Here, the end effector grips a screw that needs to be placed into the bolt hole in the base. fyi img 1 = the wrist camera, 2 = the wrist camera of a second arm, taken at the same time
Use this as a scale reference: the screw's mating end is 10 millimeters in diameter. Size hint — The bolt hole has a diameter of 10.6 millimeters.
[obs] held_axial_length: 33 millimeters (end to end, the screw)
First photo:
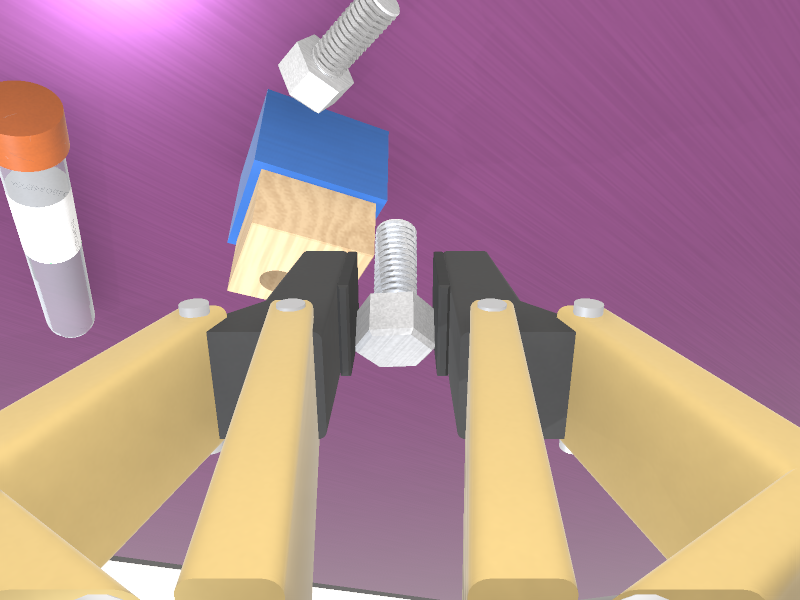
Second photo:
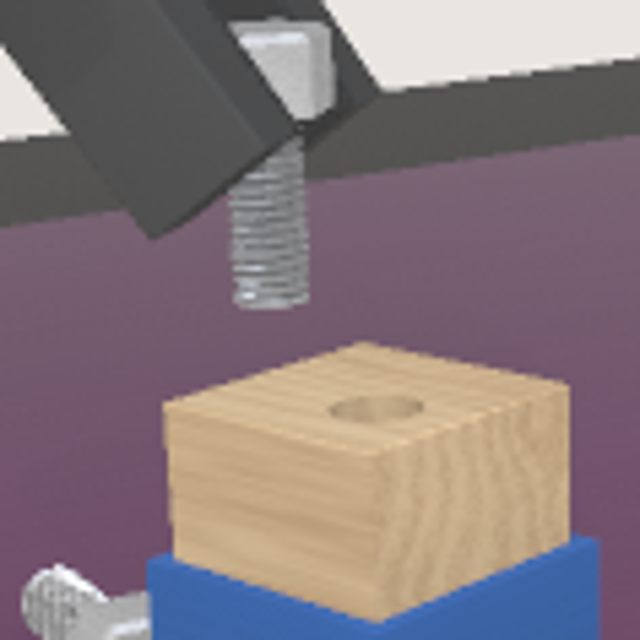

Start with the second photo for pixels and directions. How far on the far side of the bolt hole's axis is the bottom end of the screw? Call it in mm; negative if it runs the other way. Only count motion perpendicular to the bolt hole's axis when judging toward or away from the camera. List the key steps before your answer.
The second photo: tip at [272, 299], bolt hole at [376, 408]
The first photo: tip at [396, 231], bolt hole at [278, 281]
Let g be the gap along the axis, d the offset away from the second photo's camera, and s the offset to the right in the second photo
s ≈ -11.6 mm
In the second photo it looks 14.1 mm out along the axis: 0.96 g + 0.28 d + 0.01 s = 14.1
In the first photo it looks 25.8 mm across the axis (right is positive): 0.81 d + 0.58 s = 25.8
Solving: g = 3.1 mm, d = 40.2 mm
So: 40.2

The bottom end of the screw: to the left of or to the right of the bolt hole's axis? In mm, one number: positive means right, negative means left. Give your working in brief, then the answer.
Tip at [272, 299], bolt hole at [376, 408]
Gap along the axis ≈ 3.1 mm
Pushed straight in, it lands at [273, 324]
Its miss has a component of 98.6 px left
Scale that way ≈ 8.5 px/mm
Offset = 98.6 / 8.5 = 11.6 mm
So: -11.6

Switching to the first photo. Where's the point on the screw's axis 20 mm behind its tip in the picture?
[395, 300]

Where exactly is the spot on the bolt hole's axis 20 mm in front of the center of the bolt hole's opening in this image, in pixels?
[270, 344]

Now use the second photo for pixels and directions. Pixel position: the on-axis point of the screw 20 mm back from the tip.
[263, 138]

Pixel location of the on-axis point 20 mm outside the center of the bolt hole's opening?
[370, 226]

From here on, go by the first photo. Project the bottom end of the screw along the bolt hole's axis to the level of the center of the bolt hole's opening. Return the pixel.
[396, 221]
